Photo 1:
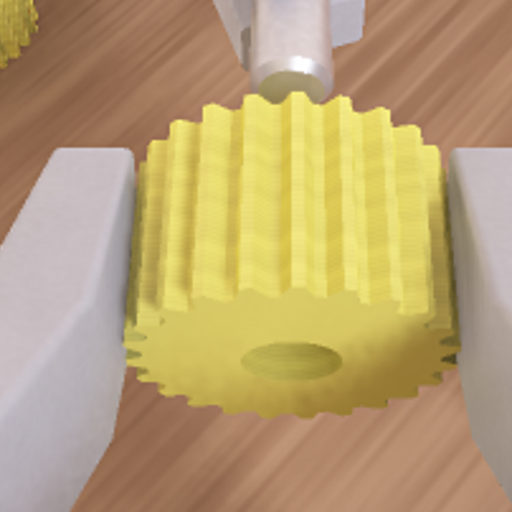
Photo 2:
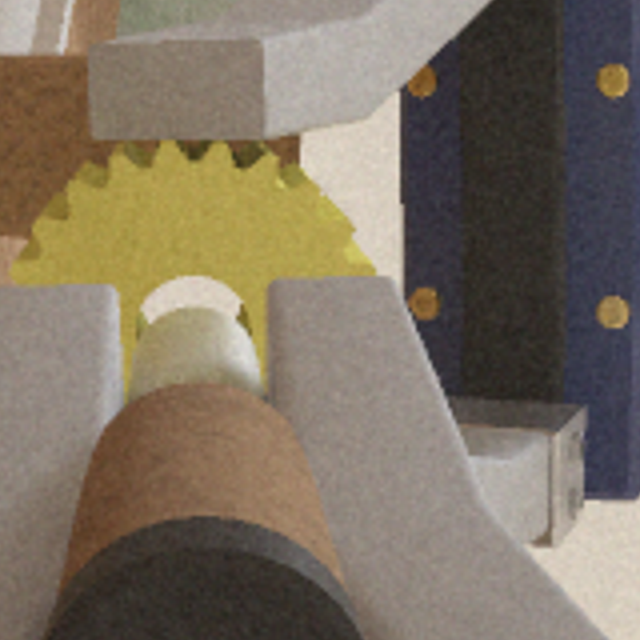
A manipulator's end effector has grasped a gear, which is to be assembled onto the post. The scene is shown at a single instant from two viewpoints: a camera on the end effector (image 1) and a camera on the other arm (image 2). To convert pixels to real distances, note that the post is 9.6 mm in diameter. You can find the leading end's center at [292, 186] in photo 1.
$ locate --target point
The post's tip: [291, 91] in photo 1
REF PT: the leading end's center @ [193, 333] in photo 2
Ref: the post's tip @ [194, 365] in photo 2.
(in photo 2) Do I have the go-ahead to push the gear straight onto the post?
Yes. It's lined up and straight, so push it straight on.
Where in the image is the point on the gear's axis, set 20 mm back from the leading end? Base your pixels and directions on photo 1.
[291, 361]
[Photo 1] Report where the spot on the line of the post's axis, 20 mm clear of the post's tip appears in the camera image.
[291, 246]
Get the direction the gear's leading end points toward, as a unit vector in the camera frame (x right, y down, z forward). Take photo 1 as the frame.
[0.00, -0.81, 0.58]
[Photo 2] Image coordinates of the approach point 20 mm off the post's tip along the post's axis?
[193, 319]
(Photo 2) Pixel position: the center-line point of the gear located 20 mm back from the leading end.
[191, 296]
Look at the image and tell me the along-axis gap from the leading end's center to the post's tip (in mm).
12.7 mm
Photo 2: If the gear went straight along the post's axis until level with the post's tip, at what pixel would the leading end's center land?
[194, 364]
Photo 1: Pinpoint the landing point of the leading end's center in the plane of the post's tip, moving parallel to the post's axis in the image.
[291, 91]
